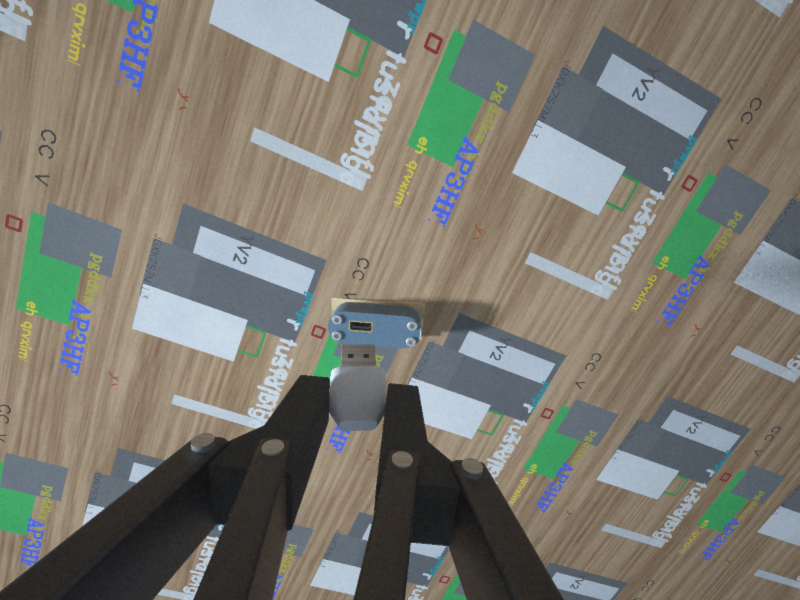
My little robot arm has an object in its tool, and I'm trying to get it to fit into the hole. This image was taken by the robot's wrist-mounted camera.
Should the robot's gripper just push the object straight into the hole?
No. Tilt the object's rear end 14° left and 20° closer to the camera, pivoting on its leading end. Shift the object 2 mm left and 24 mm farther from the camera. Then slide it straight in.
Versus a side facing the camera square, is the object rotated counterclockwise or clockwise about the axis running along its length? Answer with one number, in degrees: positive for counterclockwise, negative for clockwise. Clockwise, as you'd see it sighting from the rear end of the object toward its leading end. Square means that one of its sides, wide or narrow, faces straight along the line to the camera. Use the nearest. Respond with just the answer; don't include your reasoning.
-2
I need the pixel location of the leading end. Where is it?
(358, 348)
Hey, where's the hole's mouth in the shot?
(360, 326)
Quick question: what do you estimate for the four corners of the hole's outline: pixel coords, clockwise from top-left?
(350, 321), (371, 323), (371, 331), (349, 329)
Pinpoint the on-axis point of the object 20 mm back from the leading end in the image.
(358, 394)
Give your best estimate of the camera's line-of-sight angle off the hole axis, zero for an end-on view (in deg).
23
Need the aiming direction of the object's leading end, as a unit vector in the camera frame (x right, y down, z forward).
[-0.09, -0.65, 0.75]
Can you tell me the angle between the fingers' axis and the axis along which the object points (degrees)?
23
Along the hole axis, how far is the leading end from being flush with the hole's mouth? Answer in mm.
77 mm
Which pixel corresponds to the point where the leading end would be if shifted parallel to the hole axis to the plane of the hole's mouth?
(376, 290)
